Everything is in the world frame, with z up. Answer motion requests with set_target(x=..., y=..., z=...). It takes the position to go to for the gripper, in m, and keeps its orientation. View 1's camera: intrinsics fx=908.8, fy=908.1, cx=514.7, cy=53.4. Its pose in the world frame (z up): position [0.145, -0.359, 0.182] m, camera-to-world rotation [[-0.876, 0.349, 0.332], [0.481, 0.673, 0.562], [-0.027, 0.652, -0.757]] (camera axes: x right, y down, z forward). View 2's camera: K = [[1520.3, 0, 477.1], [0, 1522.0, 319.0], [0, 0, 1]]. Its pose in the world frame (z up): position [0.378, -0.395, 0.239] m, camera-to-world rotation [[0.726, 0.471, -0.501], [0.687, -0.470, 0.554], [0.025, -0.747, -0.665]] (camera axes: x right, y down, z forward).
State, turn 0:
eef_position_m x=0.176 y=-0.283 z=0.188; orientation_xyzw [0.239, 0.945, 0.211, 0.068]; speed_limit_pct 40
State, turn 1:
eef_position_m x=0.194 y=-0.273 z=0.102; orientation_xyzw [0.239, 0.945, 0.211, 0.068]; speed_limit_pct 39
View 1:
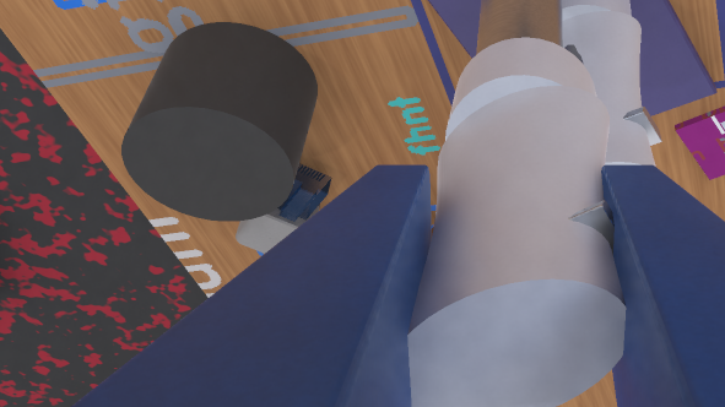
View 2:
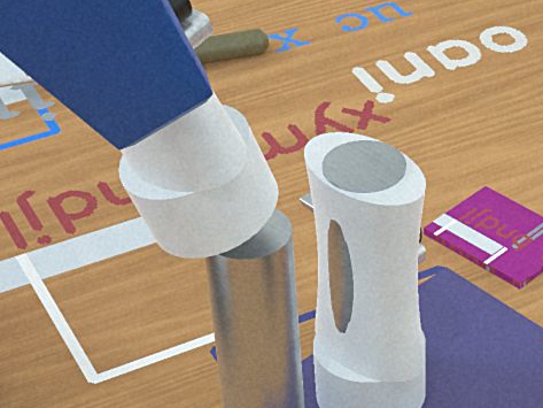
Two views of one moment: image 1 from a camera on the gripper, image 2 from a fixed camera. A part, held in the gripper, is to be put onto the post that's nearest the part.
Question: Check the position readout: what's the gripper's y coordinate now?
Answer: -0.273

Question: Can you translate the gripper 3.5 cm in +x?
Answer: set_target(x=0.229, y=-0.273, z=0.102)

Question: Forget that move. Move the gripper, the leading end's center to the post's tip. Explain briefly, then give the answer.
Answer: Now at x=0.194 y=-0.273 z=0.102
Move by x=0.004 y=0.004 z=-0.005
x: 0.194 + 0.004 = 0.198
y: -0.273 + 0.004 = -0.269
z: 0.102 - 0.005 = 0.097
Answer: set_target(x=0.198, y=-0.269, z=0.097)

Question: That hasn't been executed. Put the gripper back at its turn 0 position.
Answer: set_target(x=0.176, y=-0.283, z=0.188)
